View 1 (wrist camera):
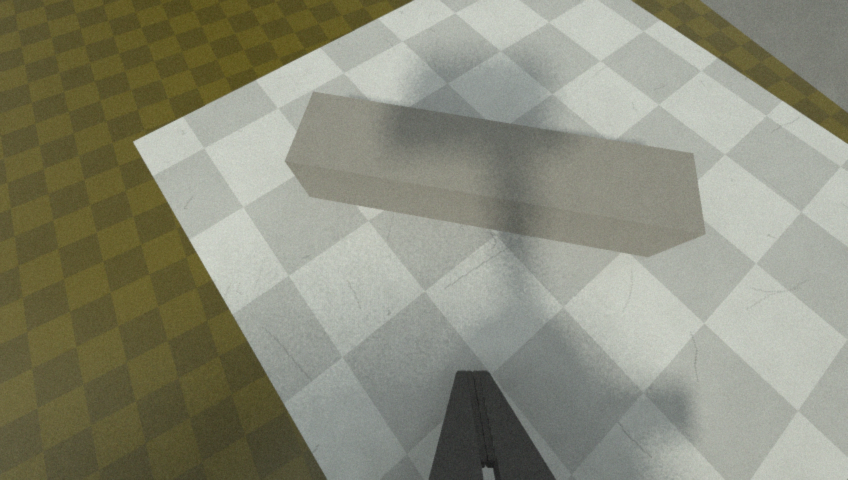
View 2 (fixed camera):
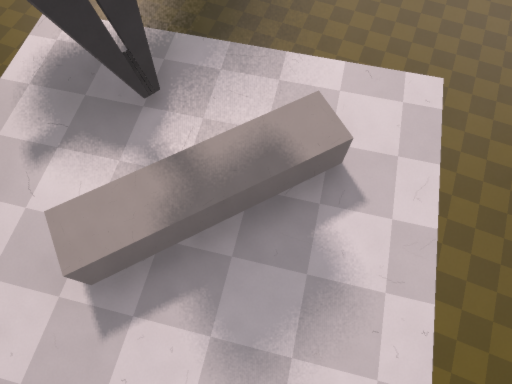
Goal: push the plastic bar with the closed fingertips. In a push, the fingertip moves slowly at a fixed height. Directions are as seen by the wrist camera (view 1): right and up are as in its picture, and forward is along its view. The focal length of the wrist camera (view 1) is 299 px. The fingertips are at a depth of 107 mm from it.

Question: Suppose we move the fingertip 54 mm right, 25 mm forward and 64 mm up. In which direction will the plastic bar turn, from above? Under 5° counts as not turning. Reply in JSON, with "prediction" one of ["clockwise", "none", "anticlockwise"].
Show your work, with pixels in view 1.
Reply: The push goes from (471, 374) to (584, 204).
In view 1, it goes mostly up.
The center of mass is at (485, 176). Projected to the push's height, it's at (481, 186).
The push's line passes right of the center of mass.
Pushing up, right of the center of mass, turns it counterclockwise.
Answer: {"prediction": "anticlockwise"}
